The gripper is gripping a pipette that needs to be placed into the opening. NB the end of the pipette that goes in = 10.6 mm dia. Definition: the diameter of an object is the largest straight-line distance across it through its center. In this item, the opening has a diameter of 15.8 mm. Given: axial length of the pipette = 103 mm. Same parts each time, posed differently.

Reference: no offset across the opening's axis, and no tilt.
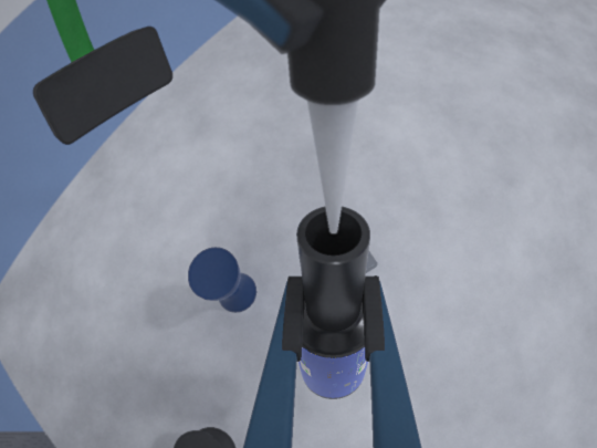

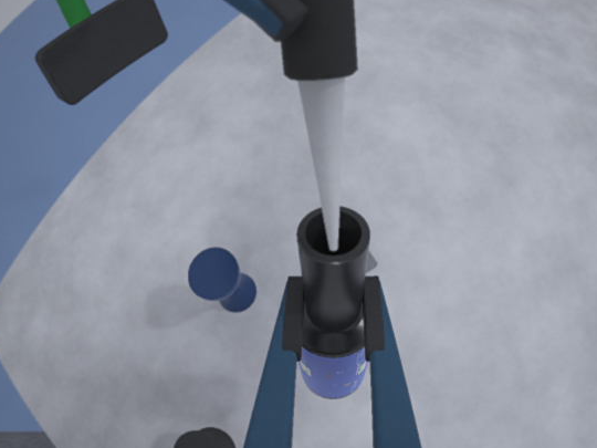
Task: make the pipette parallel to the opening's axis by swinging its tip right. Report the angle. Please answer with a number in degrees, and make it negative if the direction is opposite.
-3
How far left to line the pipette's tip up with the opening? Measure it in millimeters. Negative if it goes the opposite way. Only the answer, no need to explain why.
0.0
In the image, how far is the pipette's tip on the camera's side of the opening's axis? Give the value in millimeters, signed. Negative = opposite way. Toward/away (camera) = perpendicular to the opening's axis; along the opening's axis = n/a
5.8
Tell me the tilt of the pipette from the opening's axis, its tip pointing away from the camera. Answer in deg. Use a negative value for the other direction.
-21

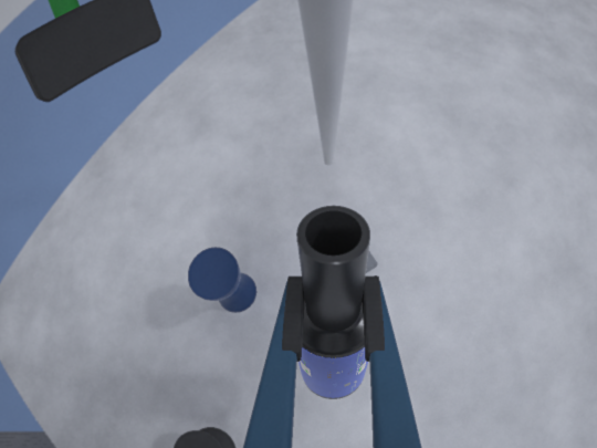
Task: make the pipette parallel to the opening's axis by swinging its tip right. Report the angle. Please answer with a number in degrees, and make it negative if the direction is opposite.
0
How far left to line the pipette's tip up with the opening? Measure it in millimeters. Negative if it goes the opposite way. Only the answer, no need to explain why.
-1.0
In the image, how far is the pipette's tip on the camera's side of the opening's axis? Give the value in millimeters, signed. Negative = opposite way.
-2.1
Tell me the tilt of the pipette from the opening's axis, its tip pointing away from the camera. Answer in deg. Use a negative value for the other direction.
0

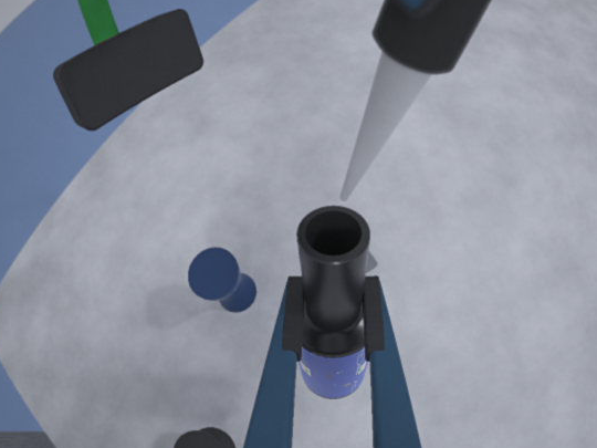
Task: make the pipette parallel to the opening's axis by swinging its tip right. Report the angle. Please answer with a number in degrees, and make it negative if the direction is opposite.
15
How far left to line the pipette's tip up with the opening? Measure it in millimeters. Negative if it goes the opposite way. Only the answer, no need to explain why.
2.6
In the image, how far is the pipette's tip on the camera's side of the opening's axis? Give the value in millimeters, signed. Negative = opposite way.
-3.4
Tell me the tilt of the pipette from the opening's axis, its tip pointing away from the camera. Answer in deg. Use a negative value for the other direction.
4

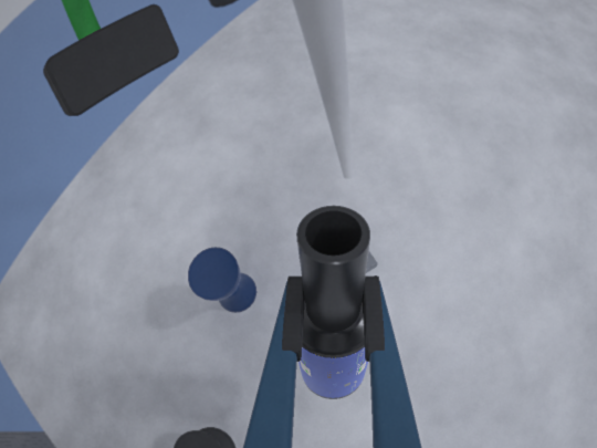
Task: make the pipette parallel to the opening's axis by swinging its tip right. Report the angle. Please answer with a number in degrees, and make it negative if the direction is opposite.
-9
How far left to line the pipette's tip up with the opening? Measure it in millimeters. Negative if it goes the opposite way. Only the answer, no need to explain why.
3.5
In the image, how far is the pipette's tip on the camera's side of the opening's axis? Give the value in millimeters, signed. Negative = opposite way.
2.4
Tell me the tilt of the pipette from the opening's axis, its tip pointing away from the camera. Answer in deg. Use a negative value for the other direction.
-18

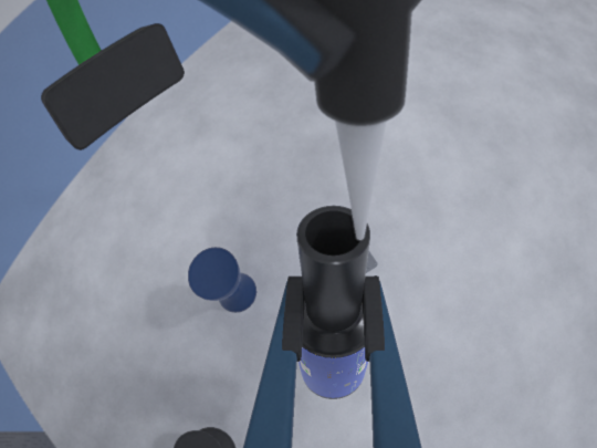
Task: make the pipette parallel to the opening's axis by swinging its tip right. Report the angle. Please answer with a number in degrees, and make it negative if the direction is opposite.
-3
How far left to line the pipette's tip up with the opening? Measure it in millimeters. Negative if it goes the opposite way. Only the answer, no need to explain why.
7.4
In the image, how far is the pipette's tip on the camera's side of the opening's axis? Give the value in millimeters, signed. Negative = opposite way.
1.3
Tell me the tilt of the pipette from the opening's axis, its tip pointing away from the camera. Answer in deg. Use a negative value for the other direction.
4

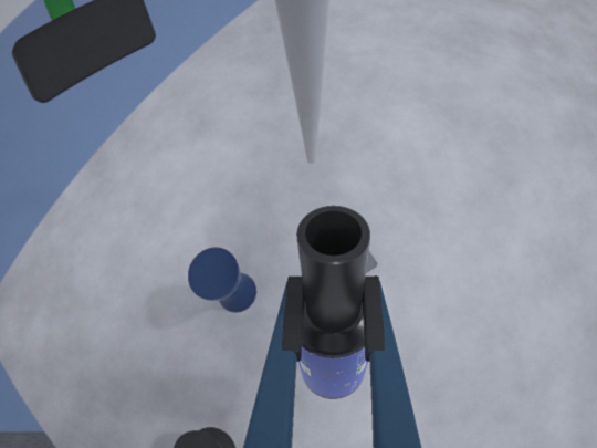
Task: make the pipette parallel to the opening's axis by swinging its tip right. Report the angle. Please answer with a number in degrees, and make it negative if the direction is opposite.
0
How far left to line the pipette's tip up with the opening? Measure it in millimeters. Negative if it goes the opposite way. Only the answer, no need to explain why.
-4.9
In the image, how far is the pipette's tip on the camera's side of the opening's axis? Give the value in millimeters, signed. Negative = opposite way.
-3.9
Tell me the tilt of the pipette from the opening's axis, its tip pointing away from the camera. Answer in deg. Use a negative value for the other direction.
0

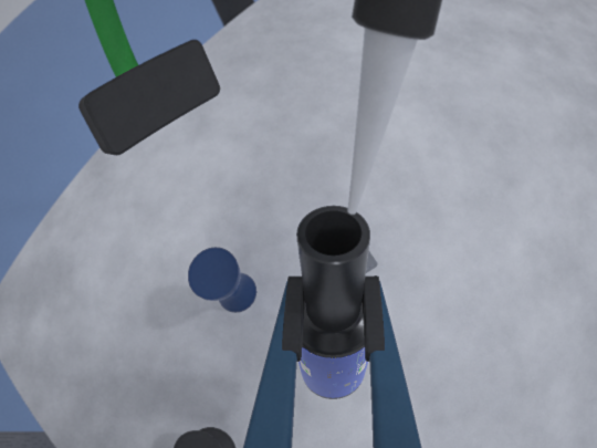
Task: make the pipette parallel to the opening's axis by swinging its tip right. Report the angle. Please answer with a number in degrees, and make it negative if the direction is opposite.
8
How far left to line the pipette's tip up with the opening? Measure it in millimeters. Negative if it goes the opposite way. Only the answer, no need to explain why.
4.7
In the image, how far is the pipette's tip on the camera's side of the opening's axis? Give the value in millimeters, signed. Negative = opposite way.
2.3
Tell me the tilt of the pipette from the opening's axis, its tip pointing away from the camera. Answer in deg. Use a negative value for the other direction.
-12
